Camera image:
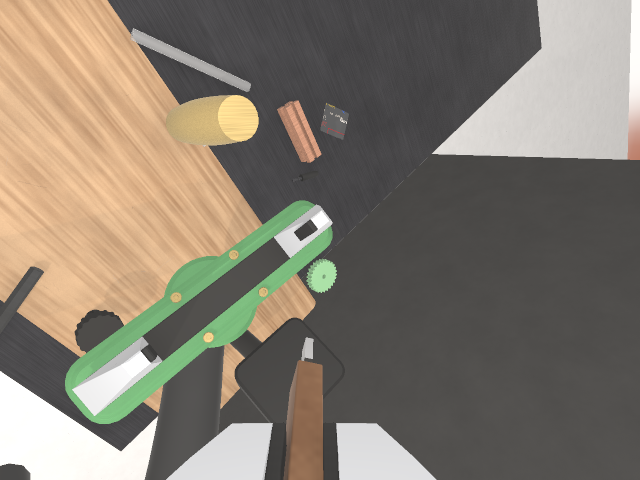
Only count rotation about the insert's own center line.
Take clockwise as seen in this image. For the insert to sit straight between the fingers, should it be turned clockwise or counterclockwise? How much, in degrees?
Counterclockwise, 14 degrees
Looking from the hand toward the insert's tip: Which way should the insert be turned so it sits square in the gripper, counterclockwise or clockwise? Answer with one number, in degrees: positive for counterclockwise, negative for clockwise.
14
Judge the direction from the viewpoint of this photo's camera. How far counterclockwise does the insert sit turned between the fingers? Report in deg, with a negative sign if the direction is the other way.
-14
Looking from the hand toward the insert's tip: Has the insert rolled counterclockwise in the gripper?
No
